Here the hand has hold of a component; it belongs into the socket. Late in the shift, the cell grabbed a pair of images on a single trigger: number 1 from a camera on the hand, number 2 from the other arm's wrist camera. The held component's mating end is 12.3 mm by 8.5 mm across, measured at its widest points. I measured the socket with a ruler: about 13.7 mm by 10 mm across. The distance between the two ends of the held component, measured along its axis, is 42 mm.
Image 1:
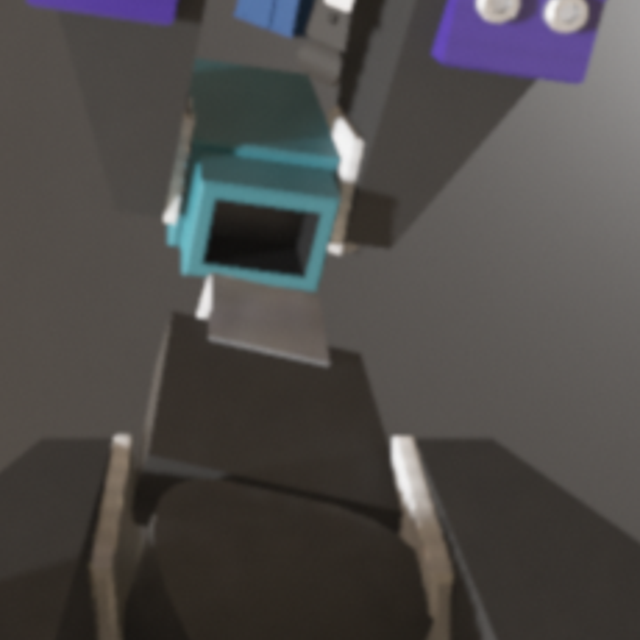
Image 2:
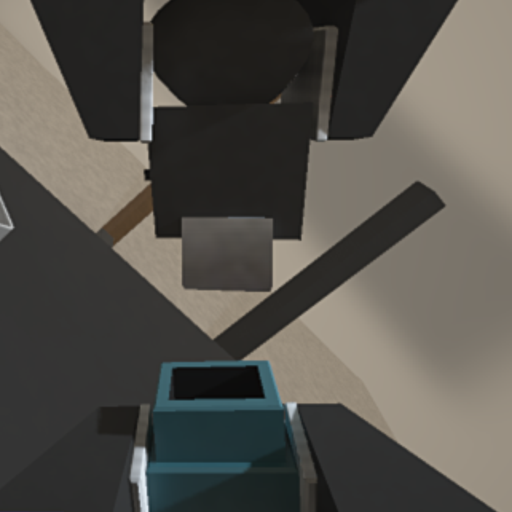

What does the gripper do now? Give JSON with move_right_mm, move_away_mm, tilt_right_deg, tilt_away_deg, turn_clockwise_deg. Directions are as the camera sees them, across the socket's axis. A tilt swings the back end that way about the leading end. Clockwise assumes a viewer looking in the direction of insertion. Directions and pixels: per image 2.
{"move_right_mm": -2.6, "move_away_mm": 0.4, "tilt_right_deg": -3, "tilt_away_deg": -4, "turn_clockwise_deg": -4}

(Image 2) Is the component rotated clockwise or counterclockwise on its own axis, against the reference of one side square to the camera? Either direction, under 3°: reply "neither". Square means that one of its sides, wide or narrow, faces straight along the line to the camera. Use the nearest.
neither

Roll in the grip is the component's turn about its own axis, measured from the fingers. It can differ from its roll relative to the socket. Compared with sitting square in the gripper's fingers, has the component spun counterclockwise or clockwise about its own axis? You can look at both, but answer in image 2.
Clockwise
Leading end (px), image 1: [254, 311]
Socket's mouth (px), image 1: [260, 238]
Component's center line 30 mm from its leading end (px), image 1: [267, 567]
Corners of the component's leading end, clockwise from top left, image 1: [212, 272], [315, 295], [295, 349], [195, 327]
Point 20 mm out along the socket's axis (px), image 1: [281, 345]
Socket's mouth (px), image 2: [215, 381]
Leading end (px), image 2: [227, 283]
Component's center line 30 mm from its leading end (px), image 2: [227, 76]
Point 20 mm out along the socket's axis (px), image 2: [207, 253]
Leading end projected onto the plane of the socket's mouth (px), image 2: [232, 382]
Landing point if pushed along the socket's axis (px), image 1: [241, 233]

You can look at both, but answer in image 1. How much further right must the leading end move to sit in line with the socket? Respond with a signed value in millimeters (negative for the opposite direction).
2.3
